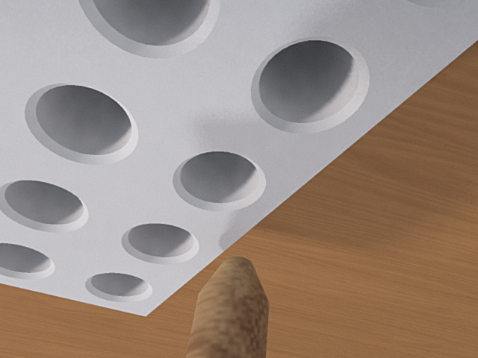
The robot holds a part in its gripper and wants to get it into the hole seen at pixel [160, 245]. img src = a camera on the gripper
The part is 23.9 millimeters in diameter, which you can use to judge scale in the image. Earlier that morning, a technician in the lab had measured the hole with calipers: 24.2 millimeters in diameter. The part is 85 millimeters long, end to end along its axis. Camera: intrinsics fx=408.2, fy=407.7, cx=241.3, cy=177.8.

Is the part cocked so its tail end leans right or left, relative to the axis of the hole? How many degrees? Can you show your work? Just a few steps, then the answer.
Tip at (238, 264)
30 mm back along its center line: (227, 349)
If it were straight, that would be at (238, 351)
The difference has a component of 12.0 px left
At about 3.25 px/mm, that's 12.0 / 3.25 = 3.7 mm
Its tail end leans asin(3.7 / 30) = 7° that way, so its tip points right
Answer: 7° left
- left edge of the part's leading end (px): (223, 262)
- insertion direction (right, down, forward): [-0.01, -0.75, 0.66]
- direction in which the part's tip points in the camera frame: [0.11, -0.73, 0.68]
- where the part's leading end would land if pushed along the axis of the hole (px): (238, 245)
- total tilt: 7°
